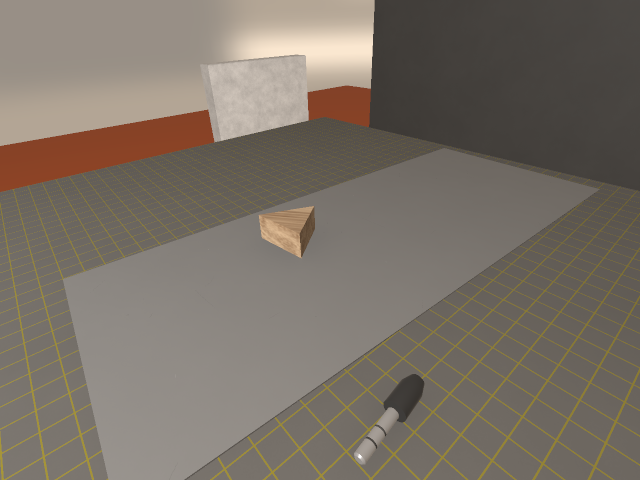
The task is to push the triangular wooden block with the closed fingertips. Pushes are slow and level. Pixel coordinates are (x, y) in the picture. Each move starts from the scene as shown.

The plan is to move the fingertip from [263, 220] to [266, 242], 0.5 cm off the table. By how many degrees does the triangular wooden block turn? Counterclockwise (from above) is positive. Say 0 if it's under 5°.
60

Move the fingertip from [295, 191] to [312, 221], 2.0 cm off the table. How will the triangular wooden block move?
It slides, and turns clockwise by about 60° (seen from above).

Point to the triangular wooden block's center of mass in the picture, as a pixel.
[291, 229]

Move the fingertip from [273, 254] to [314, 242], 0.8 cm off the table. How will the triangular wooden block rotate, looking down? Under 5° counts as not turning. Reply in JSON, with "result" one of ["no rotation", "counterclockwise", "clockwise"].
{"result": "counterclockwise"}

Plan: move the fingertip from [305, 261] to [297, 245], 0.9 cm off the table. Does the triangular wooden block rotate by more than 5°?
No.

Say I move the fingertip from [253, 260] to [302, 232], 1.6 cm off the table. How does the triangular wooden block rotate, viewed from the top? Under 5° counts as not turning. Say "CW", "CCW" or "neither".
CCW
